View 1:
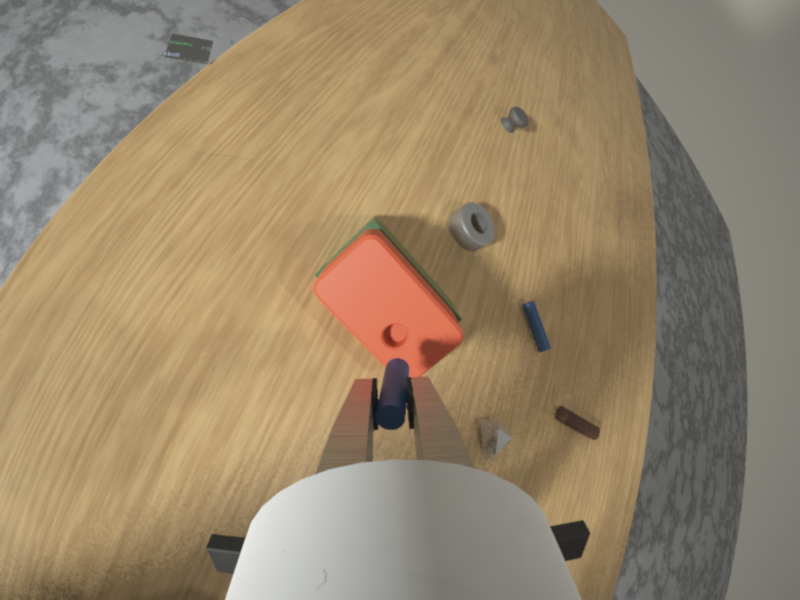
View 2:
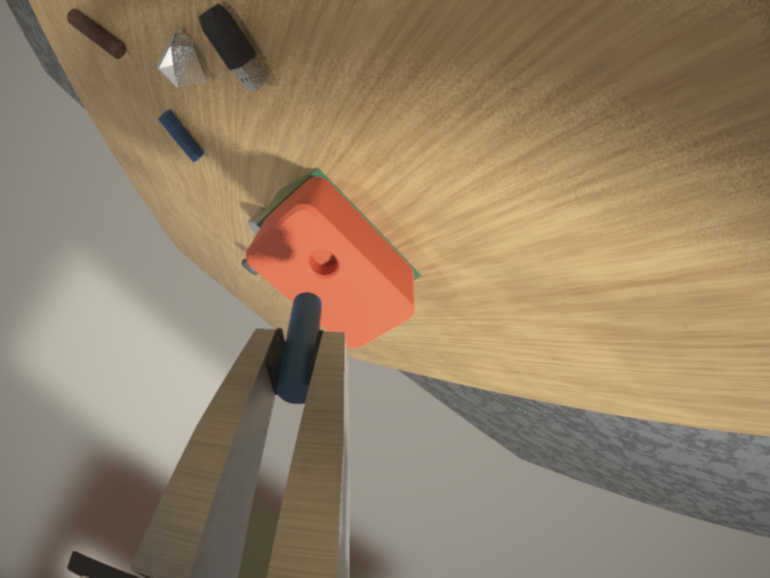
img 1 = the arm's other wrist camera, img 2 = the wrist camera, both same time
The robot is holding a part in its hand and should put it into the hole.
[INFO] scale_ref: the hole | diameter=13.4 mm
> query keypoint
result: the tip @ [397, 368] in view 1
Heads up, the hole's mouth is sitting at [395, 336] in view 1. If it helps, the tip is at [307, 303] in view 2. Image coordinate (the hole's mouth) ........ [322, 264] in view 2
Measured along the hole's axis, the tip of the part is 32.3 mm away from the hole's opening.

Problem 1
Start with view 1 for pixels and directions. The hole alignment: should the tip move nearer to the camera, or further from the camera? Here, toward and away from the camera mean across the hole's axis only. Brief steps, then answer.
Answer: View 1: tip at [397, 368], hole at [395, 336]
View 2: tip at [307, 303], hole at [322, 264]
Let g be the gap along the axis, d the offset away from view 1's camera, and s the offset to the right in view 1
s ≈ 0.1 mm
In view 1 it looks 15.1 mm out along the axis: 0.36 g + 0.93 d = 15.1
In view 2 it looks 15.9 mm out along the axis: 0.58 g - 0.76 d + 0.29 s = 15.9
Solving: g = 32.3 mm, d = 3.7 mm
Final answer: nearer

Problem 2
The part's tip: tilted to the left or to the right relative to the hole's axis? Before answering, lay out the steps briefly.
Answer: Tip at [397, 368]
30 mm back along its center line: [392, 400]
If it were straight, that would be at [399, 400]
The difference has a component of 6.9 px to the left
At about 2.5 px/mm, that's 6.9 / 2.5 = 2.8 mm
Its back end leans asin(2.8 / 30) = 5° that way, so its tip points to the right
Final answer: right

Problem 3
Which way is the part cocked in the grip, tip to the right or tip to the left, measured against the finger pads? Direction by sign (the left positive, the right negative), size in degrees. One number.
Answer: -5
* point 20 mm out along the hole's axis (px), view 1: [396, 351]
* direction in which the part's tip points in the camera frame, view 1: [0.06, -0.28, 0.96]
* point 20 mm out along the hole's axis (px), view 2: [314, 291]
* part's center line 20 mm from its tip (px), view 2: [302, 340]
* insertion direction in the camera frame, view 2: [0.04, -0.60, 0.80]
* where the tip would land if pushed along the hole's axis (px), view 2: [321, 257]
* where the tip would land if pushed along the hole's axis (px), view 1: [395, 343]
